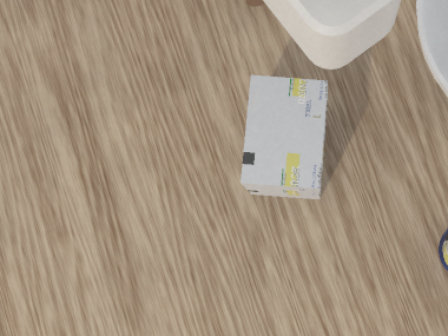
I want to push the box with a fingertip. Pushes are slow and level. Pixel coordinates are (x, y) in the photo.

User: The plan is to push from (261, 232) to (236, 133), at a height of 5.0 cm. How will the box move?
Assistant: It slides, and turns clockwise by about 40° (seen from above).
